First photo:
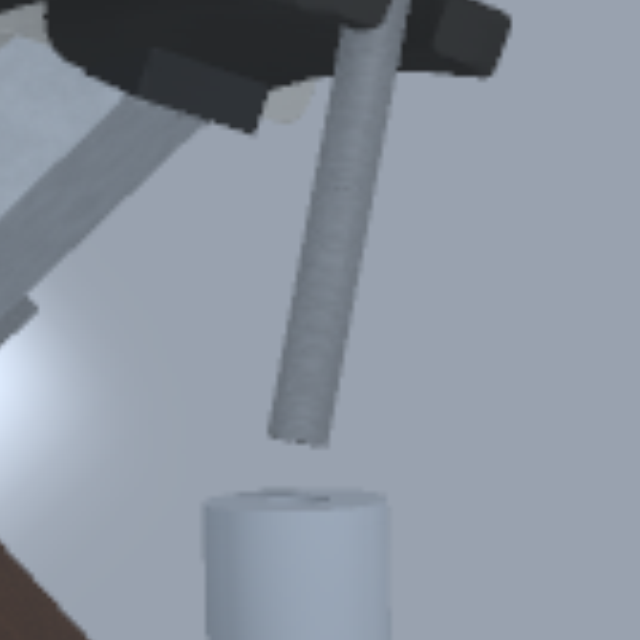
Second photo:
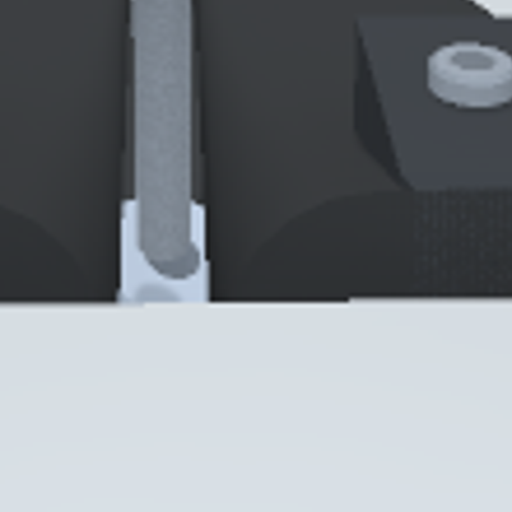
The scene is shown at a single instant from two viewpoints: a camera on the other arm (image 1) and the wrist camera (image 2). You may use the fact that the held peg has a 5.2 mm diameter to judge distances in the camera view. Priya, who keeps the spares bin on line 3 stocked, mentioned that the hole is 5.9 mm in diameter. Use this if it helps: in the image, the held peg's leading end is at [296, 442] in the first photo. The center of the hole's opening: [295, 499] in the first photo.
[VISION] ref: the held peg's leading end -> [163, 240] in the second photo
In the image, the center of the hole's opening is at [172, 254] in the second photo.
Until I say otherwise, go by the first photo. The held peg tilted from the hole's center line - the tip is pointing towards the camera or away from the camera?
towards
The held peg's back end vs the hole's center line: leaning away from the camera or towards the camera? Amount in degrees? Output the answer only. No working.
away, 7°
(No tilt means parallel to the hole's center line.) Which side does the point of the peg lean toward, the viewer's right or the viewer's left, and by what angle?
The viewer's left, 12°
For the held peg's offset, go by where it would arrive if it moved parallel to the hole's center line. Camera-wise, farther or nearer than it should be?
Farther
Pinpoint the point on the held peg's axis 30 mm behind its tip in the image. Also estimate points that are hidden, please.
[361, 94]
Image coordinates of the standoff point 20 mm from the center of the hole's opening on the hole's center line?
[288, 255]
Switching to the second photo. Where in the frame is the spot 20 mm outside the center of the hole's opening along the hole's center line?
[221, 110]
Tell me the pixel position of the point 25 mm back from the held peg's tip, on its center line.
[162, 41]
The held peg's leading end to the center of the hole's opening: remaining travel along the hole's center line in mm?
4 mm
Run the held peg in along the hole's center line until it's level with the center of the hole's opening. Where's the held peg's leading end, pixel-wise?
[152, 272]
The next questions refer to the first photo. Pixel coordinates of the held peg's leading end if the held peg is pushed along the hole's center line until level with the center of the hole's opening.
[298, 495]
